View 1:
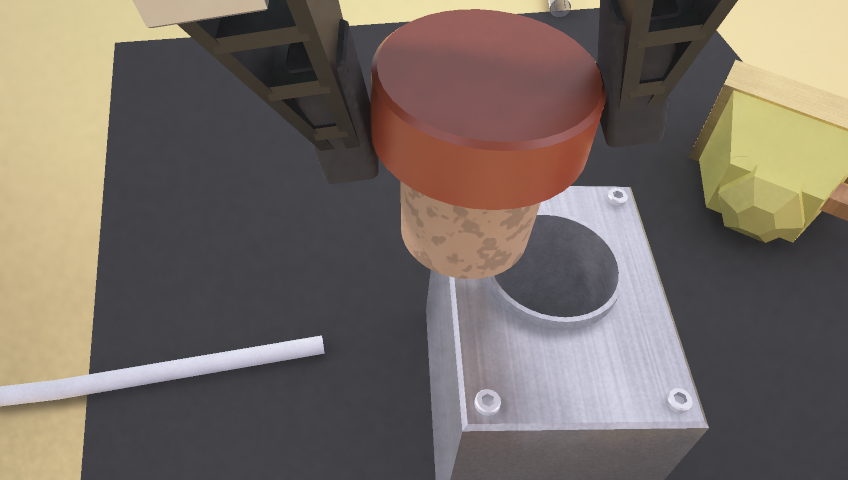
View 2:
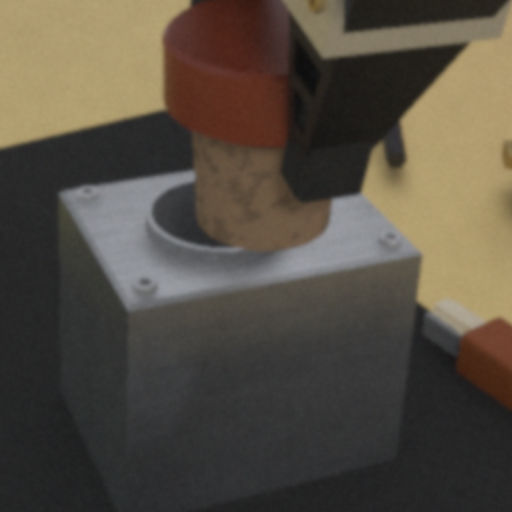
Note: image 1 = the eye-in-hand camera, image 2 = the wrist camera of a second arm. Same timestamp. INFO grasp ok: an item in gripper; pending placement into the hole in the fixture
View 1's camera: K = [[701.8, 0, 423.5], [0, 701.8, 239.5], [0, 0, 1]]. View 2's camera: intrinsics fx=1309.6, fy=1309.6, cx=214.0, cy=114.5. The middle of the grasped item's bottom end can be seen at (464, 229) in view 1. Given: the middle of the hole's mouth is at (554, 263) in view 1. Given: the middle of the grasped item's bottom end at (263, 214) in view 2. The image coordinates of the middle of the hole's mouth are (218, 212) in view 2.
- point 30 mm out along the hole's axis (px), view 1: (584, 172)
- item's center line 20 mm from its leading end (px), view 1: (475, 161)
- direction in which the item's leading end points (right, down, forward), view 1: [-0.06, 0.67, 0.74]
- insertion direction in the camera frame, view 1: [-0.07, 0.64, 0.76]
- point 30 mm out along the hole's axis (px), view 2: (224, 93)
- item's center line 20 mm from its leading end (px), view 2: (266, 130)
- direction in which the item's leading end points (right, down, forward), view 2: [-0.01, 0.89, 0.45]
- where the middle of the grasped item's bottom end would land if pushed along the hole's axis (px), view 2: (259, 263)
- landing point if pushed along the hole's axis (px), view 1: (458, 263)

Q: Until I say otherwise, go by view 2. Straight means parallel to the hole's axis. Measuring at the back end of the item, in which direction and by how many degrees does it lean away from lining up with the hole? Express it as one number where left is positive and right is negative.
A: +2°

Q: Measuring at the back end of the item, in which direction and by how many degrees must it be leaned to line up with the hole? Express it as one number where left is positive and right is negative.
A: -2°

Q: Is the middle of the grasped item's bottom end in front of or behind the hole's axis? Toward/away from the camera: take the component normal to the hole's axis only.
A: in front

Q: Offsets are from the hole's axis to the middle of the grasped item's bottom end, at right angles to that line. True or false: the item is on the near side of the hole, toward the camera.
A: True

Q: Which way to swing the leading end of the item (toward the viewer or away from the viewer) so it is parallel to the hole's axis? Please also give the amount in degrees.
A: toward, 1°
